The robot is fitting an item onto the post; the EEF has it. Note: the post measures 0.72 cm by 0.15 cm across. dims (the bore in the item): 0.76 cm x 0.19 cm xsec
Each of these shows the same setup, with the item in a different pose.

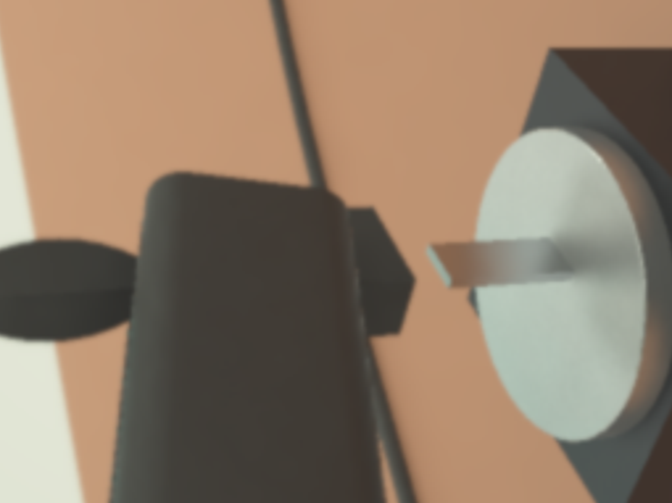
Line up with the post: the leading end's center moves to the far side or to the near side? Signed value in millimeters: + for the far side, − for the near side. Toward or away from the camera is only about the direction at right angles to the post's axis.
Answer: 0

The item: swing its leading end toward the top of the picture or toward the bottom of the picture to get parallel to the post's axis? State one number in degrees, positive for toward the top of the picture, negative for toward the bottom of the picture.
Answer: 0.0

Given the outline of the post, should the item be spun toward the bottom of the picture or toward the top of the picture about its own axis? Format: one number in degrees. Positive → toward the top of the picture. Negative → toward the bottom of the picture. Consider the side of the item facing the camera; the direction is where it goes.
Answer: 0.0

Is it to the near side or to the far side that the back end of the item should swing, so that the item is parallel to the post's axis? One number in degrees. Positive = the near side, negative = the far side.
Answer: 0.0
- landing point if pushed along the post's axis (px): (438, 266)
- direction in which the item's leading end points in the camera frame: [0.95, -0.02, 0.30]

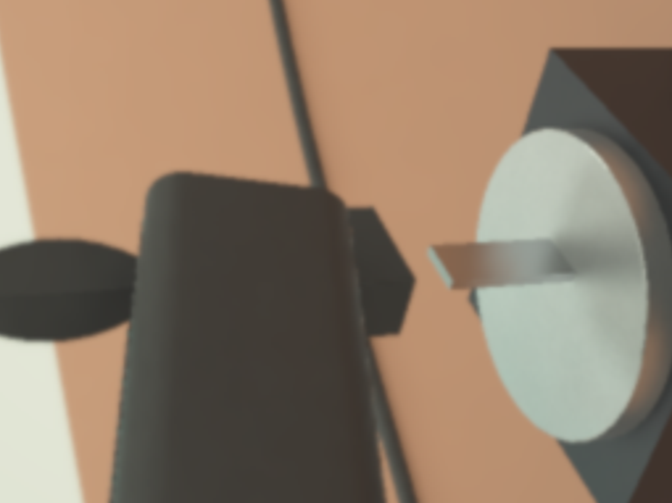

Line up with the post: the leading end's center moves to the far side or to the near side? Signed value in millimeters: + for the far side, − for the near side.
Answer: 0

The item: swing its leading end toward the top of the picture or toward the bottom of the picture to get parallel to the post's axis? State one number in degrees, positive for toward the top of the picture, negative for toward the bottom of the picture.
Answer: 0.1

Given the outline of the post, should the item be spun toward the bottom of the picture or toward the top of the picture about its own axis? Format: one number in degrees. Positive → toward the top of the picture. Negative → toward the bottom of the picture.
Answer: 0.0

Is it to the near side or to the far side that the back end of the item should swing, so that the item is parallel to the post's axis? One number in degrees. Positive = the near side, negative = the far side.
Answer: 0.0
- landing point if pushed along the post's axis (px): (439, 265)
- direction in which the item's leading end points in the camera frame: [0.95, -0.02, 0.30]

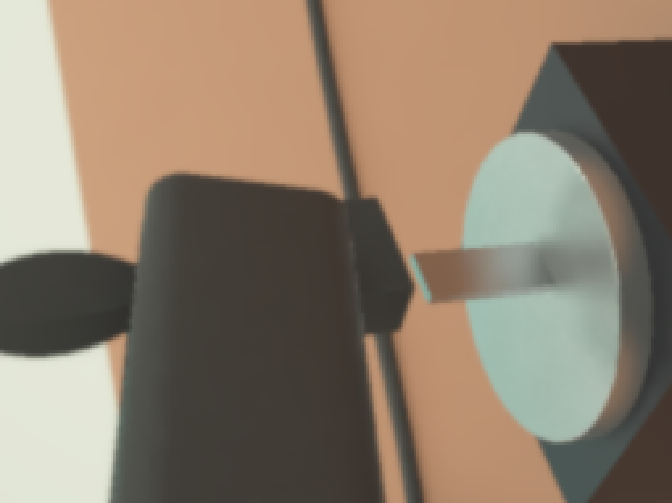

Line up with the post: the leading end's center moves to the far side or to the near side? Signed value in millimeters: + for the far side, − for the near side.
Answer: 3

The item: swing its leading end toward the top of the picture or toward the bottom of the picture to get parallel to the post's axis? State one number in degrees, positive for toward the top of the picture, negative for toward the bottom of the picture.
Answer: -1.6

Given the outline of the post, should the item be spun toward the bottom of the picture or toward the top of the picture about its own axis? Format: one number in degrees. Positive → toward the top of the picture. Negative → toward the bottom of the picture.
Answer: 0.3

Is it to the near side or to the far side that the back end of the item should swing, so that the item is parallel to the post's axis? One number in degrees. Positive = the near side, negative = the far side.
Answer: 2.1
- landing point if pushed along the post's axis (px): (428, 259)
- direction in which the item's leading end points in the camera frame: [0.97, -0.09, 0.24]

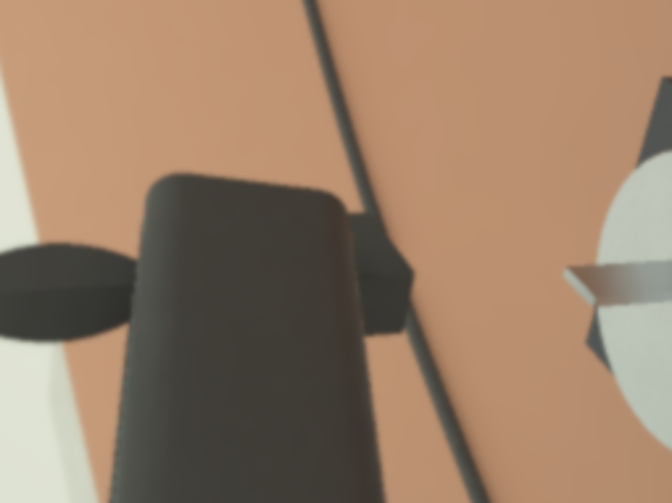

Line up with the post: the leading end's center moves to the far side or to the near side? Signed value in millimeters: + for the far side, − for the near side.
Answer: -6

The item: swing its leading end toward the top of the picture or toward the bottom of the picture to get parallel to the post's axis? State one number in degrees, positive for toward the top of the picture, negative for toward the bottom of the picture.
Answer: 0.0

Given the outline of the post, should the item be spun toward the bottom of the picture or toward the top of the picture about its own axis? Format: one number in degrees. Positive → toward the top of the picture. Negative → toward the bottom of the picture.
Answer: -0.3

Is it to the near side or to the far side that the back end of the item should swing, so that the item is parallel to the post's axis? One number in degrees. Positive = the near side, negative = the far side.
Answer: 0.0
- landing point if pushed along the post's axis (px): (552, 260)
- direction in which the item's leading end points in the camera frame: [0.95, -0.03, 0.30]

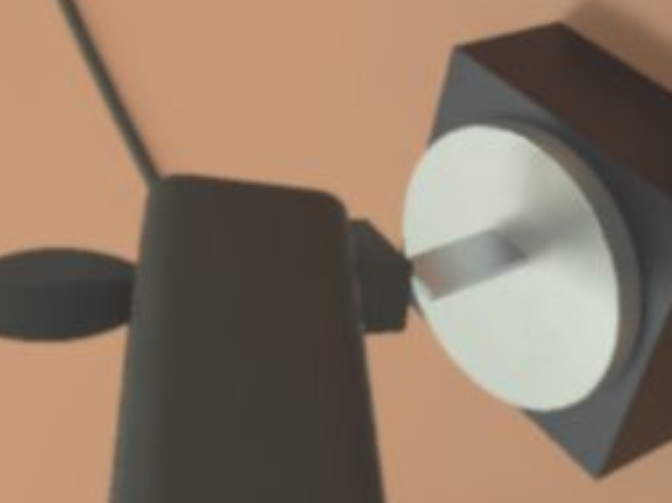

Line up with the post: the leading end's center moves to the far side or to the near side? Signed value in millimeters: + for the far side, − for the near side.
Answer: 5

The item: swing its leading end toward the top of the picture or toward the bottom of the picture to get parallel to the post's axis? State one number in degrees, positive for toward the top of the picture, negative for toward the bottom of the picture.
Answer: 14.6

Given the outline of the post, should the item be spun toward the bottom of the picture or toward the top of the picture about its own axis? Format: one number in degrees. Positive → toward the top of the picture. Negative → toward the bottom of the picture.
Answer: -15.0

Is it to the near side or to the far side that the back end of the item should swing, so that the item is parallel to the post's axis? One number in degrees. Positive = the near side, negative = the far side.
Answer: 10.9
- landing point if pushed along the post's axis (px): (429, 257)
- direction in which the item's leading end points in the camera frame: [0.95, -0.02, 0.30]

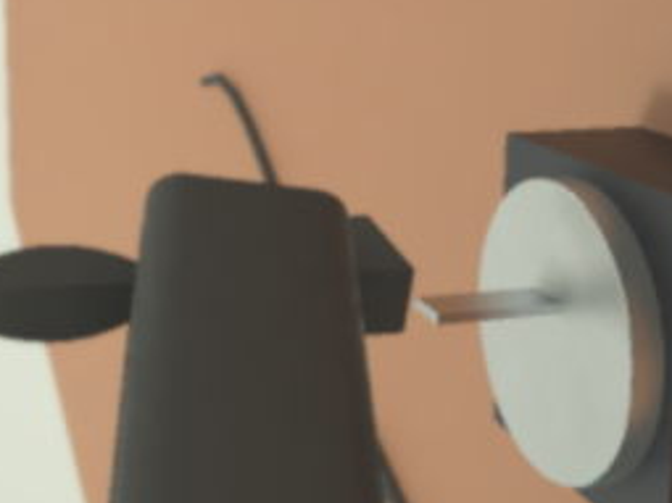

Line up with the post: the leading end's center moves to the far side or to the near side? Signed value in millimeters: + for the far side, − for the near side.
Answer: 6

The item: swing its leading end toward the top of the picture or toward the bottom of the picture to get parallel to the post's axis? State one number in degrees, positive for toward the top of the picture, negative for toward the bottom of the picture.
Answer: 0.8

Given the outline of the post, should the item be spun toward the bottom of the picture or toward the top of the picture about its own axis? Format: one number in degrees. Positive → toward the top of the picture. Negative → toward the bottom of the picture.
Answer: 12.7

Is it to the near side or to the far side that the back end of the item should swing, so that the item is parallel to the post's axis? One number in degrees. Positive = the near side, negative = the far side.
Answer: -3.3
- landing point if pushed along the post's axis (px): (439, 267)
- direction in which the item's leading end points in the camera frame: [0.95, -0.02, 0.30]

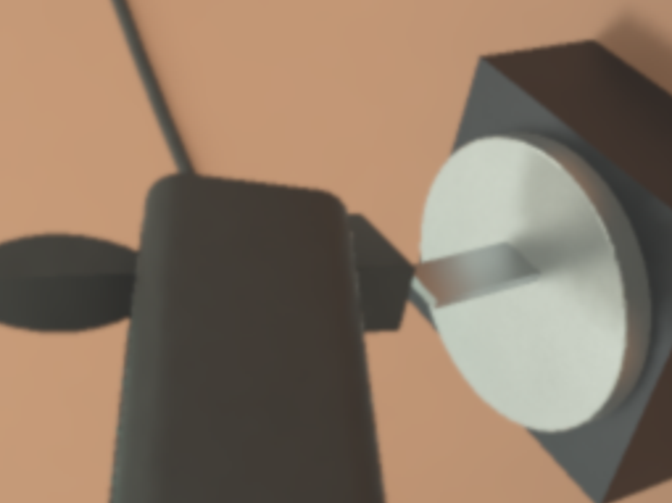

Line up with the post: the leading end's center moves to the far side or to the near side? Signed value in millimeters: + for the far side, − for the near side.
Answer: 2

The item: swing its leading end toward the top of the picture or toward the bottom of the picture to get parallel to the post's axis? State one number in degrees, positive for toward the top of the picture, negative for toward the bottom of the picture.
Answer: 10.0

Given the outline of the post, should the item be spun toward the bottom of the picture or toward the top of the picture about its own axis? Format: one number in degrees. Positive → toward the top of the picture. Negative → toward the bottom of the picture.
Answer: -9.6

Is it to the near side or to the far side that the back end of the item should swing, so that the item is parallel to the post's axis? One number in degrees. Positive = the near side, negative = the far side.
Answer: 2.0
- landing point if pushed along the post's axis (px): (419, 260)
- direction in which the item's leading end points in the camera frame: [0.91, 0.01, 0.41]
